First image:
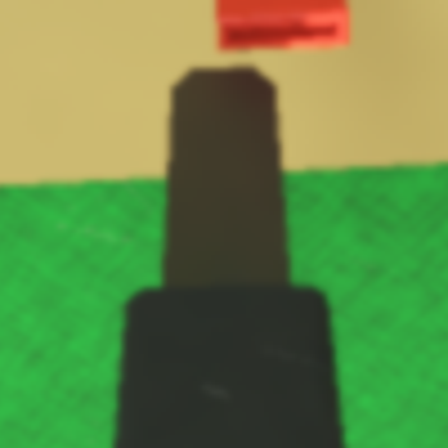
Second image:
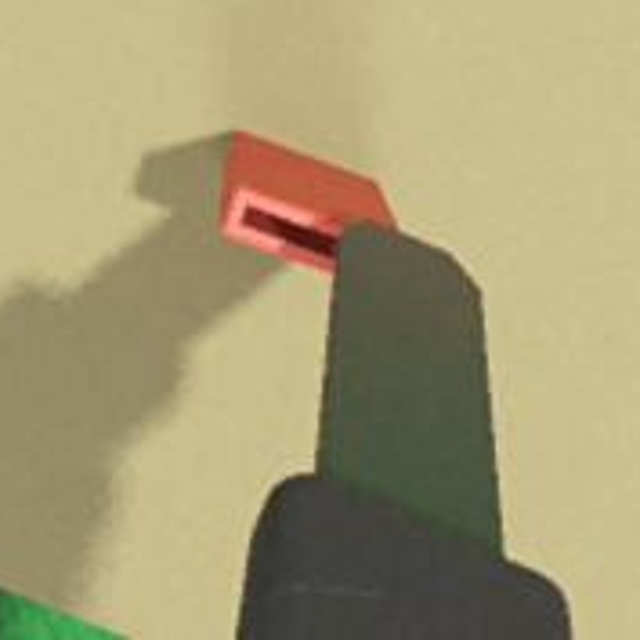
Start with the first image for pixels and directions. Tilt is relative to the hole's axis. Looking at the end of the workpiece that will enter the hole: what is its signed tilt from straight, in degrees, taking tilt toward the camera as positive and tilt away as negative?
-11°
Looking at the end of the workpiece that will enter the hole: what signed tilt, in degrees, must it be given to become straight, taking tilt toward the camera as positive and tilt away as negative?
11°
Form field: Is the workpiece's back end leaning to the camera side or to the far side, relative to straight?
The back end leans 11° to the camera side.
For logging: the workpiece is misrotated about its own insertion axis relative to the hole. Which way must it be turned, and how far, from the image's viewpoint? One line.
counterclockwise 3 degrees
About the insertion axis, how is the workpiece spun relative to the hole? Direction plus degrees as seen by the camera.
CW 3°
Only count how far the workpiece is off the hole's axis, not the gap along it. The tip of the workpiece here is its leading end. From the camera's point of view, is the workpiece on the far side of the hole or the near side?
The far side
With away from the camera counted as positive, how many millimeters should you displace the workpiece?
-4.3 mm
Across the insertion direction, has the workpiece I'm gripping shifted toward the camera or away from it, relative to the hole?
It has shifted away from the camera.
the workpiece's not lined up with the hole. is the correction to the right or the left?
to the right
